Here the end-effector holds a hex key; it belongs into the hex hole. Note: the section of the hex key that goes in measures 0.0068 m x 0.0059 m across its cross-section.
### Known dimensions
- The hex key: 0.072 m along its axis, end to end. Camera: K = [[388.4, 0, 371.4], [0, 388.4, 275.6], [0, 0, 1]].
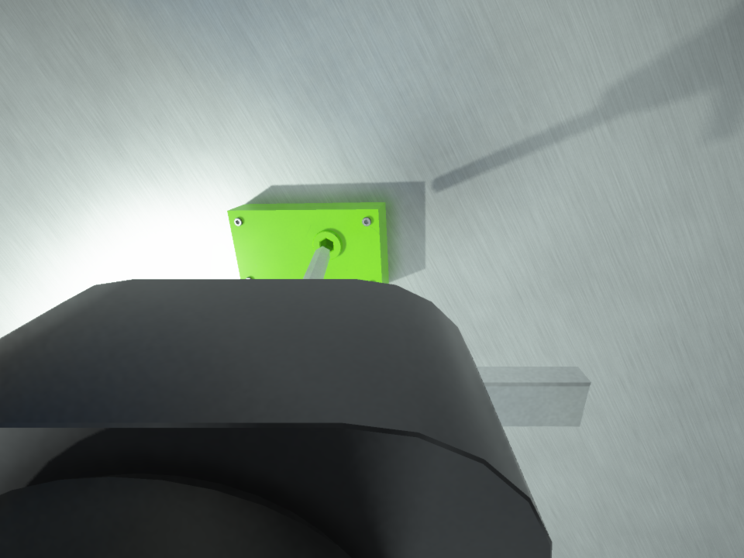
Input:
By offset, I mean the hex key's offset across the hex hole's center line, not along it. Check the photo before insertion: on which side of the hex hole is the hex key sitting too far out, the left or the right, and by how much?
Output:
The right, 5.1 mm
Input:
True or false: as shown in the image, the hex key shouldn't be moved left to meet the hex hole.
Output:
False
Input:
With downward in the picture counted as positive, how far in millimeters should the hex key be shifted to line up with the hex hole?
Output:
+2.9 mm
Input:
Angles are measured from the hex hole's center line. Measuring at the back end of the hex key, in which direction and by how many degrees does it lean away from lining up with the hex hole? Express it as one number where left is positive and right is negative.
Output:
-13°
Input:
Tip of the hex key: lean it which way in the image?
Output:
Right
